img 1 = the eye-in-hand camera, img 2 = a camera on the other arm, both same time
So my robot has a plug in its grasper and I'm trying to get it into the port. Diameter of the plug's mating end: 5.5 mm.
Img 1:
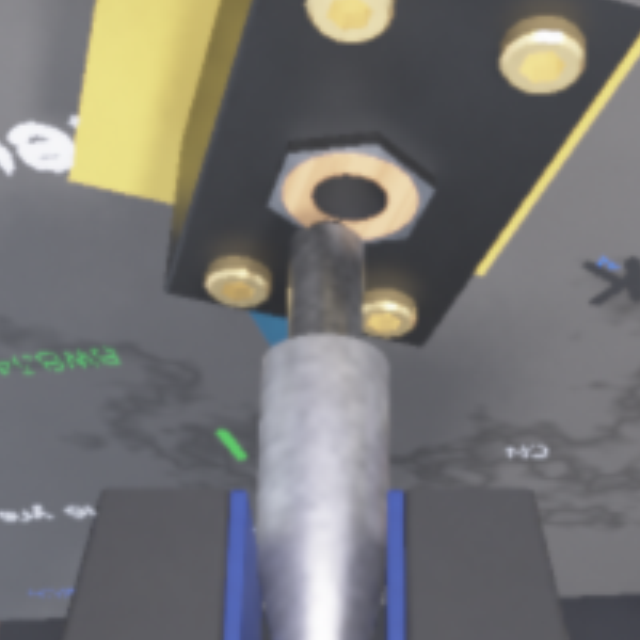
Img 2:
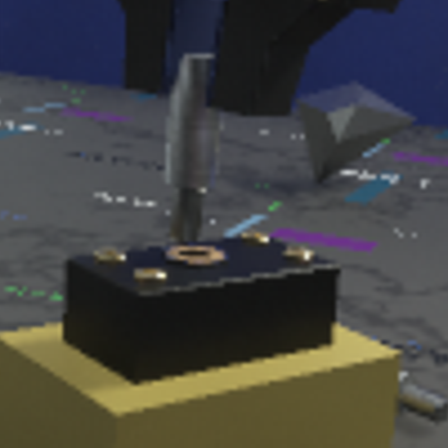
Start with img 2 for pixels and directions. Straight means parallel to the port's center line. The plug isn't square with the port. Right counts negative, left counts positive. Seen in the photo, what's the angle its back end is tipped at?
-2°

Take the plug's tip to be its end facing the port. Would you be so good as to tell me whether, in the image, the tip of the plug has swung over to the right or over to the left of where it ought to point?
It has swung 2° over to the left.

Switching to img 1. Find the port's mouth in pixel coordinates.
[350, 198]

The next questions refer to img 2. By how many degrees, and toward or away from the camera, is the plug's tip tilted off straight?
2 degrees, away from the camera.

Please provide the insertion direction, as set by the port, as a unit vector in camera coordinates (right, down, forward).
[-0.07, 0.97, 0.24]

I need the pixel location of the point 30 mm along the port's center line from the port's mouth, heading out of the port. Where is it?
[206, 86]

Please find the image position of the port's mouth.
[195, 254]

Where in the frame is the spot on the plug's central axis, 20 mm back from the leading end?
[194, 131]

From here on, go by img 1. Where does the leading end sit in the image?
[327, 235]

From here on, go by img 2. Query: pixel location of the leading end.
[183, 241]

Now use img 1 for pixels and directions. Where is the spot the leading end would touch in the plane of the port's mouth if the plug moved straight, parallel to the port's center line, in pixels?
[328, 210]

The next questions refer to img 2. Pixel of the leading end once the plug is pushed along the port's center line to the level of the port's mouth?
[183, 253]

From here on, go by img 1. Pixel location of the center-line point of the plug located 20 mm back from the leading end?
[323, 482]

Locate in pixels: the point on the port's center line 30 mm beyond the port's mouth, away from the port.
[325, 579]

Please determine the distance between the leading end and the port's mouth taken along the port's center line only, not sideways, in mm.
2
